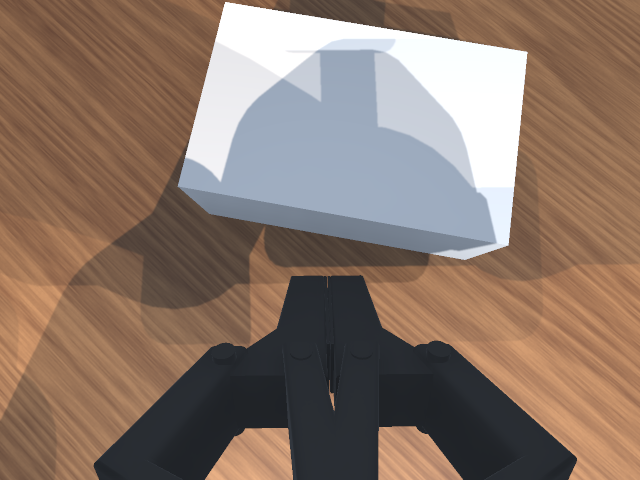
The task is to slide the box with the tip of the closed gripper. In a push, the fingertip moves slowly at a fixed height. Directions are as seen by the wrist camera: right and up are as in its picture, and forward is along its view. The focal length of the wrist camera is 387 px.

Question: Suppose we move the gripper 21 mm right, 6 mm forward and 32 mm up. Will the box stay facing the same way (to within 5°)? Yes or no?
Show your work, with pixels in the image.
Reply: The push goes from [326, 298] to [398, 186].
In the image, it goes mostly up.
The center of mass is at [353, 140]. Projected to the push's height, it's at [356, 127].
The push's line passes right of the center of mass.
Pushing up, right of the center of mass, turns it counterclockwise.
Answer: No

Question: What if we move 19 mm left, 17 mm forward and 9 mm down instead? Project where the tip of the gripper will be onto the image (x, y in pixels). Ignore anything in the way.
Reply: [265, 317]
